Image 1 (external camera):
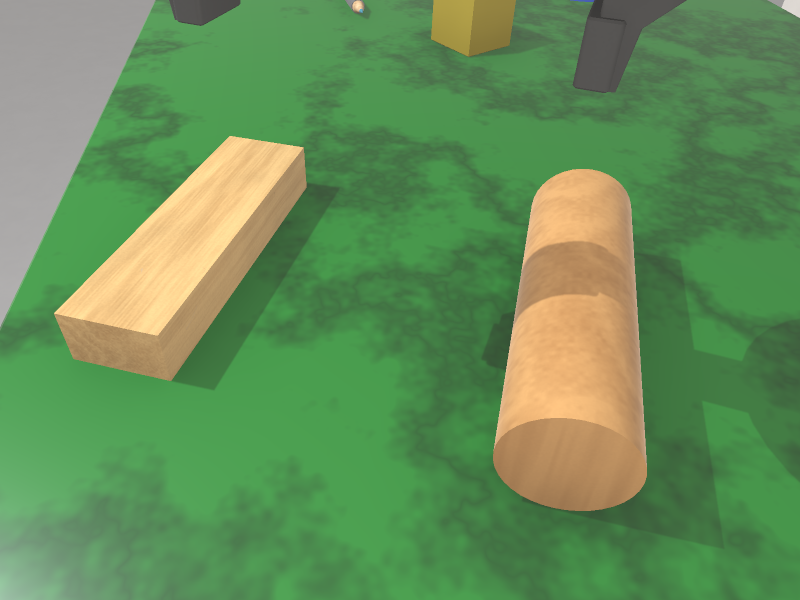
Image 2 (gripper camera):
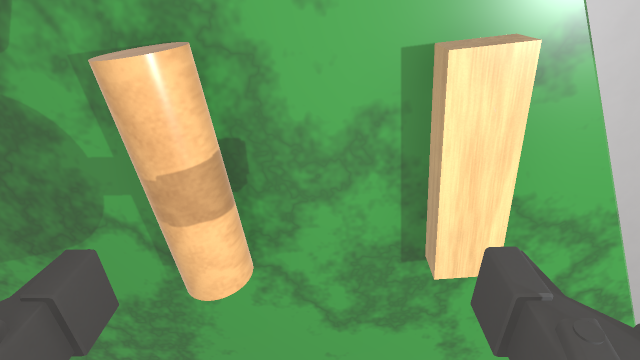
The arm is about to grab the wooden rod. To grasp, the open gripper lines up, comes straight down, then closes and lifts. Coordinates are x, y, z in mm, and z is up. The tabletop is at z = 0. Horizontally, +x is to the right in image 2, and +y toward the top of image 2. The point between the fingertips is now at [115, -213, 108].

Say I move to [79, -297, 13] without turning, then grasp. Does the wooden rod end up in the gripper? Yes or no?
Yes

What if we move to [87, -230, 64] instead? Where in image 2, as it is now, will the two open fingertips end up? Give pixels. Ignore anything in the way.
[114, 226] and [352, 224]

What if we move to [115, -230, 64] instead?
[183, 229] and [423, 227]
